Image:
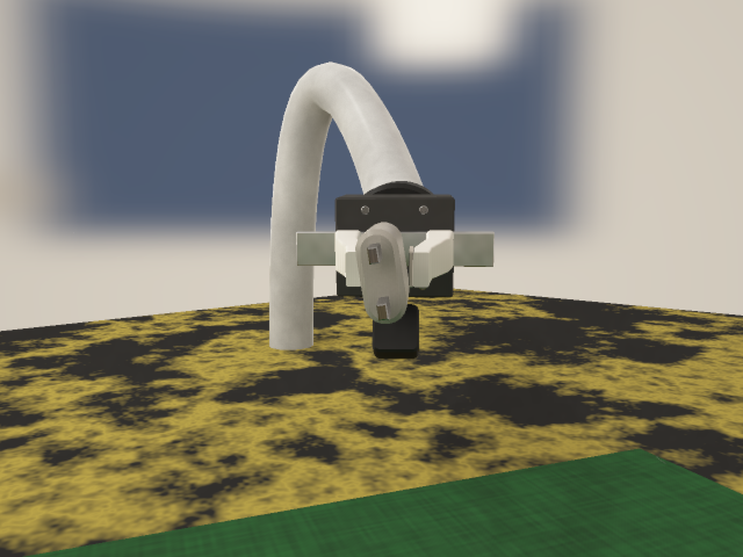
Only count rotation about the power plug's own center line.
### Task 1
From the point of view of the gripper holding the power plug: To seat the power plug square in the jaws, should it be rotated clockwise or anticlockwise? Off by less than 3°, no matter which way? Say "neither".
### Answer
Anticlockwise
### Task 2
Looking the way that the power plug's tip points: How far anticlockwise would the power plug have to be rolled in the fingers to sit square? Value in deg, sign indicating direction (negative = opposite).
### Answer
9
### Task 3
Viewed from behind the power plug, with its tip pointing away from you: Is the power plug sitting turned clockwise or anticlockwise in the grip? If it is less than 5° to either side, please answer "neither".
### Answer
Clockwise
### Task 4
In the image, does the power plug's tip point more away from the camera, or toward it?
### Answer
Toward
